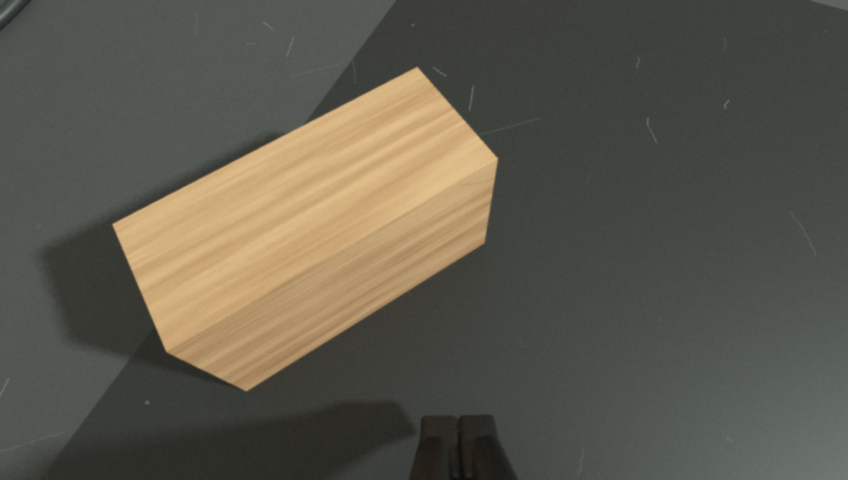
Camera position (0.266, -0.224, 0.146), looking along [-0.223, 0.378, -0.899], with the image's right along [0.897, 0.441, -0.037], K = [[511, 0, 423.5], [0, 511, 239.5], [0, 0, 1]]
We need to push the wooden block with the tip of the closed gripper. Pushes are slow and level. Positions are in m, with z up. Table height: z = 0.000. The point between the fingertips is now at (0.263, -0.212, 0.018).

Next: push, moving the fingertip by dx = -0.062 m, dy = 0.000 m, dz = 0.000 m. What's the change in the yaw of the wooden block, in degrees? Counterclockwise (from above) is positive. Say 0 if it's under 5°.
-19

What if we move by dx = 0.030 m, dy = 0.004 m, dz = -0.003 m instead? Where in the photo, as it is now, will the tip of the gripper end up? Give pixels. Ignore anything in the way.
(583, 478)

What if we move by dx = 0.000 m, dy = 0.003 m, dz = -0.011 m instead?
(461, 426)

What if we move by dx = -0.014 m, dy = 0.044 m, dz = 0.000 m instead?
(480, 253)
